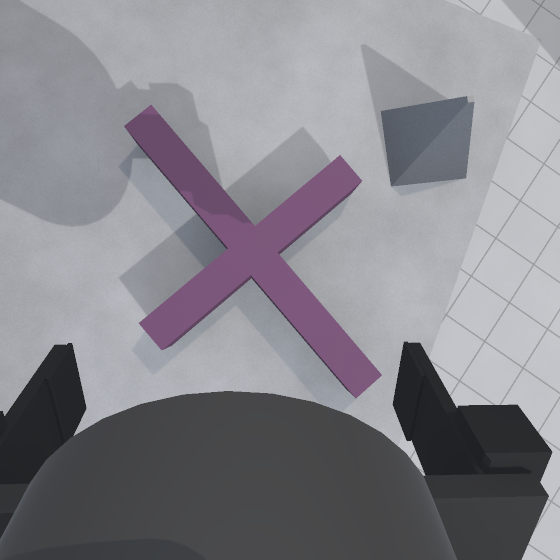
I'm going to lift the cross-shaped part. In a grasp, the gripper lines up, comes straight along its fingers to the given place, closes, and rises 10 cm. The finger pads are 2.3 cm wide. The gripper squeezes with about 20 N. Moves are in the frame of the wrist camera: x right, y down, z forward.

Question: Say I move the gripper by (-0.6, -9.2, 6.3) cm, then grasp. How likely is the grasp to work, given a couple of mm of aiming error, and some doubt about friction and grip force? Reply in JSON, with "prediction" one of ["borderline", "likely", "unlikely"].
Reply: {"prediction": "unlikely"}

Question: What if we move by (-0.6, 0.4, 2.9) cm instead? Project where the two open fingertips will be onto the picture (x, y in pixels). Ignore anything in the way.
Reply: (99, 369) and (358, 366)

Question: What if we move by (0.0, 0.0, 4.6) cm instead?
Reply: (132, 351) and (367, 349)
